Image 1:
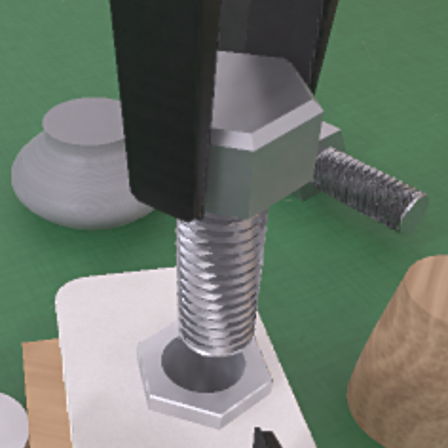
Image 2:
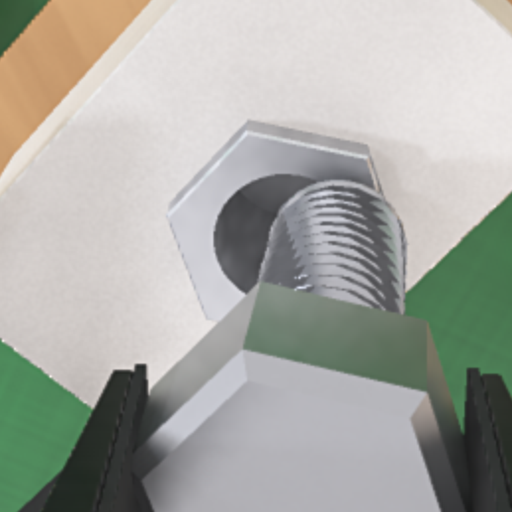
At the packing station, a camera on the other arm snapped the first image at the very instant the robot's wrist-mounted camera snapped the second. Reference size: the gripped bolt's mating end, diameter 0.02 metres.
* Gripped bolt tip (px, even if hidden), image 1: (215, 330)
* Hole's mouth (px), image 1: (203, 360)
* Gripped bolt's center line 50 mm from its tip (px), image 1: (223, 166)
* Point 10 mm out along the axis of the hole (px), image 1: (205, 332)
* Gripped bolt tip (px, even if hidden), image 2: (339, 240)
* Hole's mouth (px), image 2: (285, 240)
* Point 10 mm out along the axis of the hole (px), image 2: (283, 269)
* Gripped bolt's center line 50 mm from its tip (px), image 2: (312, 423)
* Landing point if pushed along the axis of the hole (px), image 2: (338, 230)
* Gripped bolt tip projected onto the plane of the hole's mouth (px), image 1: (214, 340)
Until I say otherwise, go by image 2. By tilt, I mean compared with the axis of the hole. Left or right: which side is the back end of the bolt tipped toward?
Left
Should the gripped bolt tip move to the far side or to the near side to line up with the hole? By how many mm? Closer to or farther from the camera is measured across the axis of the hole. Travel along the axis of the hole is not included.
Far side, 2 mm
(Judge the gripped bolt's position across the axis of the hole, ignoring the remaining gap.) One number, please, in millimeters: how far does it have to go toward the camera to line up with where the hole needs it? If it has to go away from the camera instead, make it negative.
-2 mm
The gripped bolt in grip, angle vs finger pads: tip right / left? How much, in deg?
Right, 4°
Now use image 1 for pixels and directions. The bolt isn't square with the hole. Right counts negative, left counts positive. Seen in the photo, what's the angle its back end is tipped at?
2°
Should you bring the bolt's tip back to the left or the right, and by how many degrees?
The left, 2°
